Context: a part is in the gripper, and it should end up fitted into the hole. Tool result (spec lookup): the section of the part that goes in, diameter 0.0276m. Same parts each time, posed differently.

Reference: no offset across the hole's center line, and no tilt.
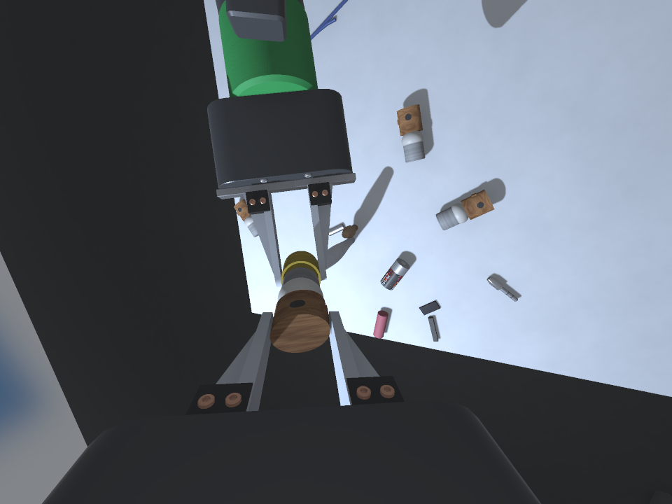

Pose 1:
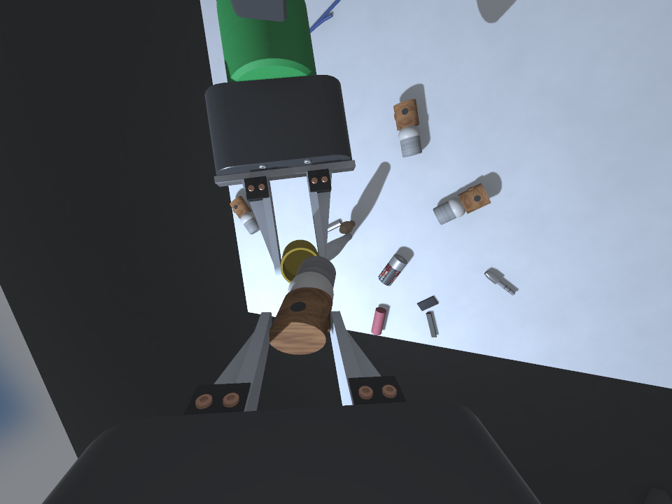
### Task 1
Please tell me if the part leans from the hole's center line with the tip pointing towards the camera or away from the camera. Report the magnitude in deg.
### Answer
10° towards
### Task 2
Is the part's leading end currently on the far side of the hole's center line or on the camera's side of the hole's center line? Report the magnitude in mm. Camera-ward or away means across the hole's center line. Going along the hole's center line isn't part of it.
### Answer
2.0 mm to the far side
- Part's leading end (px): [317, 271]
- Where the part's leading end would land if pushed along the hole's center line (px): [316, 267]
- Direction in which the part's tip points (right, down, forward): [0.10, -0.43, 0.90]

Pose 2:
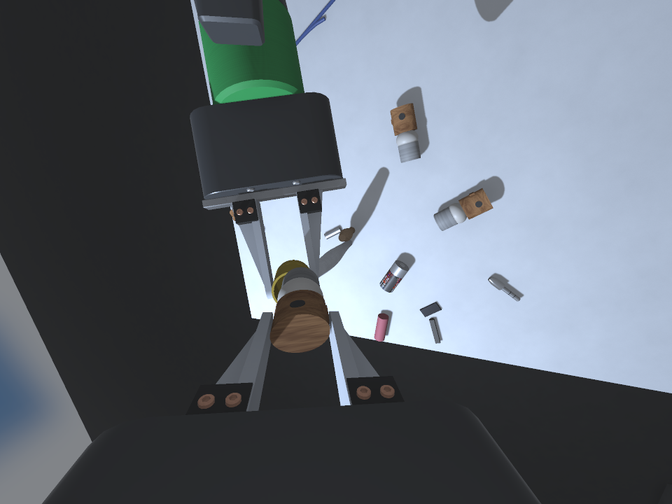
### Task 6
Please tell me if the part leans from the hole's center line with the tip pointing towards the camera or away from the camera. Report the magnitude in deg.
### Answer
0°
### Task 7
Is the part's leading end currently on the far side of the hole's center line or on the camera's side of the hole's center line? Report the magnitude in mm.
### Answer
6.2 mm to the camera's side
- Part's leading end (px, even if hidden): [301, 283]
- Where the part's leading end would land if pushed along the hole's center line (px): [301, 283]
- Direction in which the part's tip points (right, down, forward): [-0.12, -0.25, 0.96]

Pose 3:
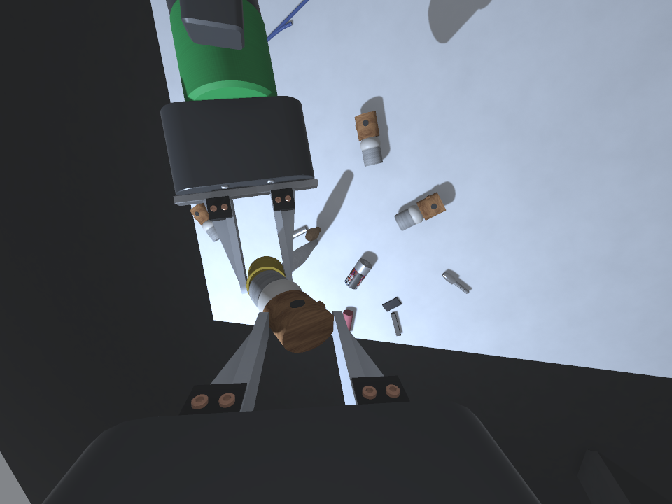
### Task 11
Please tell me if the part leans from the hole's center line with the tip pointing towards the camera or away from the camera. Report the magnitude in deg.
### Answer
0°
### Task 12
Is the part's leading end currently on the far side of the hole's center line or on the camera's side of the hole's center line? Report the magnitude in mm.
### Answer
4.5 mm to the camera's side
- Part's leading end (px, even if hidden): [267, 287]
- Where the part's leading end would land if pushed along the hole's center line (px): [267, 280]
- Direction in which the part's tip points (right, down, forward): [-0.52, -0.22, 0.83]

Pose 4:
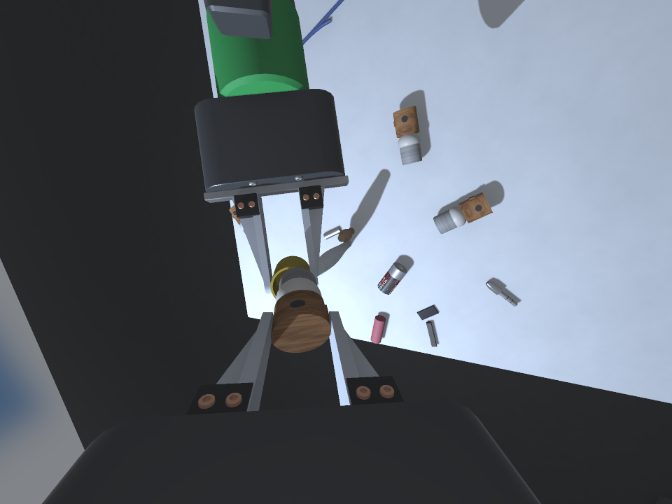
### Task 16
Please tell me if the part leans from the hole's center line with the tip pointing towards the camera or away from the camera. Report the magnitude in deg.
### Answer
0°
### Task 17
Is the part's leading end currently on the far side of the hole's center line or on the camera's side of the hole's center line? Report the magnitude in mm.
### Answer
2.5 mm to the camera's side
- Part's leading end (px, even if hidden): [298, 284]
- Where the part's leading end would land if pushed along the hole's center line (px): [298, 283]
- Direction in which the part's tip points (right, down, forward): [-0.16, -0.25, 0.96]

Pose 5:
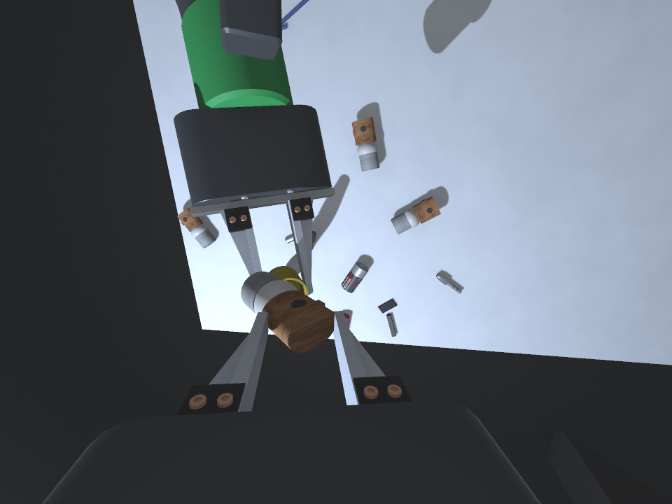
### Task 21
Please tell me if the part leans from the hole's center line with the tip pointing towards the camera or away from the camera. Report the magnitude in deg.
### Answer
5° towards
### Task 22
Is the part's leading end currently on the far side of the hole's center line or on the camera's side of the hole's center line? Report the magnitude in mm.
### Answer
17.2 mm to the camera's side
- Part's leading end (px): [259, 289]
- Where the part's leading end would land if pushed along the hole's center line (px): [258, 286]
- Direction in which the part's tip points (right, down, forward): [-0.62, -0.20, 0.76]

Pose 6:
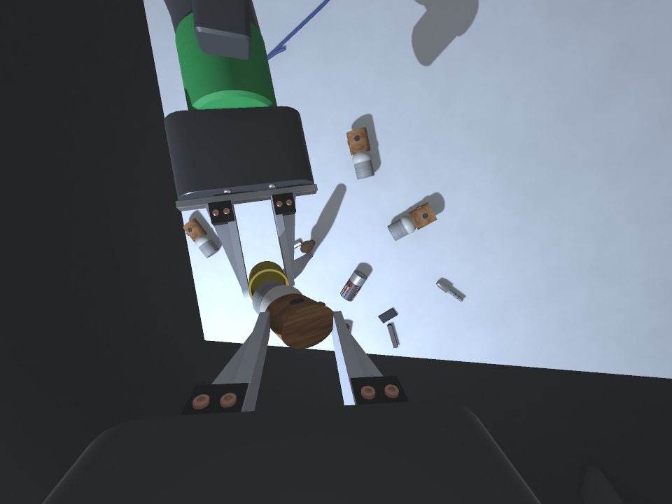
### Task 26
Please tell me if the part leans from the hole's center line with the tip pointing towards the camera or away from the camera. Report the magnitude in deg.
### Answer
4° away
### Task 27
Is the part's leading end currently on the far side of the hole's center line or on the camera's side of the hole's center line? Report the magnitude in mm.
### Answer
3.7 mm to the far side
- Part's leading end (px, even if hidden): [270, 299]
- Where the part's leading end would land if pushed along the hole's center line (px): [269, 293]
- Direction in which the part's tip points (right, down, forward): [-0.49, -0.05, 0.87]

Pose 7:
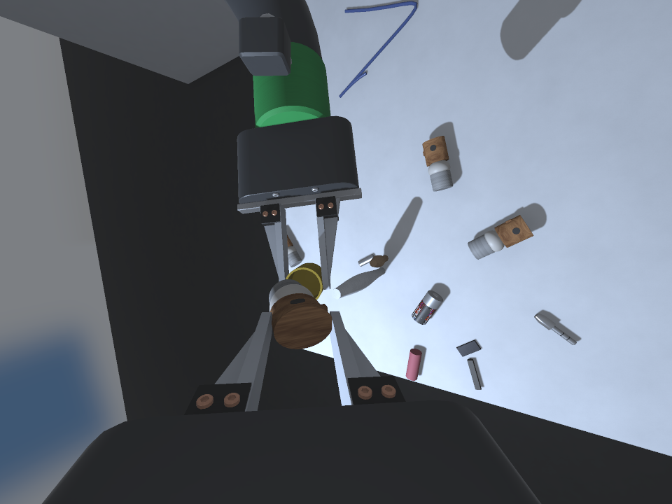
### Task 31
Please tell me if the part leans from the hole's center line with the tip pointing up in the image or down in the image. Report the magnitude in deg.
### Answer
1° down
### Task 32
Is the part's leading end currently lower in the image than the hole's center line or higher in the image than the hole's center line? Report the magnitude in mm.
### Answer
4.7 mm lower
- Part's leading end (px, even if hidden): [287, 297]
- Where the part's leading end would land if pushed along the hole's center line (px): [292, 292]
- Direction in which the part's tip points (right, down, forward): [-0.29, -0.07, 0.95]
